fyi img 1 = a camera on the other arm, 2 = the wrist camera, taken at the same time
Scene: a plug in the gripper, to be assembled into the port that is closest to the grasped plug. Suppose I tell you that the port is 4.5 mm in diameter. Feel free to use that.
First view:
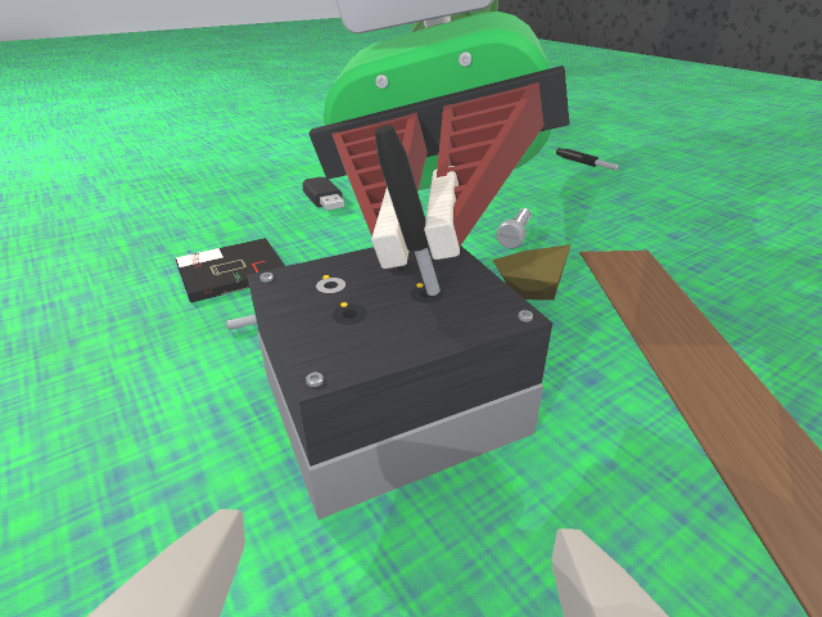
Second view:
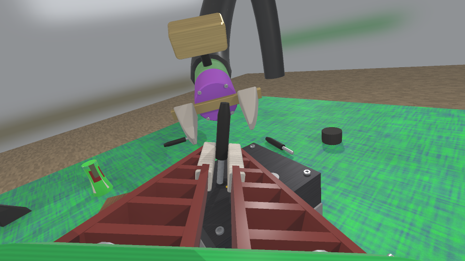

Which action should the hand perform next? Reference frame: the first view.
Swing the plug's back end 15° to the right and 4° further from the camera, pivoting on its leading end. Move the plug 2 mm to the left. Then slide it straight in.
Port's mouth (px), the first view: (426, 293)
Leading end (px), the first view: (434, 292)
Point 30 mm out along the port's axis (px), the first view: (428, 202)
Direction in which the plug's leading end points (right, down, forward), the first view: [0.27, 0.76, 0.59]
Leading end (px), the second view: (219, 183)
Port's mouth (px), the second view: (223, 183)
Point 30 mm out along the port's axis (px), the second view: (213, 142)
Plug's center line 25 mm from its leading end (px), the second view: (222, 147)
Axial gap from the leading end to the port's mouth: 1 mm
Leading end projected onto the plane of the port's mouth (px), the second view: (219, 183)
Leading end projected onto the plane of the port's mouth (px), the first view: (434, 294)
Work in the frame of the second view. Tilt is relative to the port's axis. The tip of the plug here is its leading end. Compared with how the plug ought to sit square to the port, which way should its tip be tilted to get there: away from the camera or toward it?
Away from the camera
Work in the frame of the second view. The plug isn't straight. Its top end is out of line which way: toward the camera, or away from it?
away
